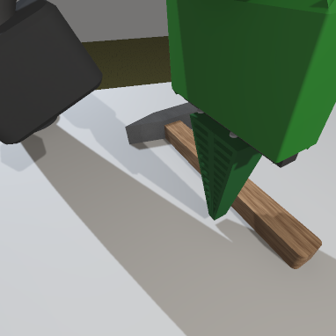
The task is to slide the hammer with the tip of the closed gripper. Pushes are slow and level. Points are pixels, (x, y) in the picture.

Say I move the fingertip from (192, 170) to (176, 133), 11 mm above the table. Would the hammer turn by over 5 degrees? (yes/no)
yes
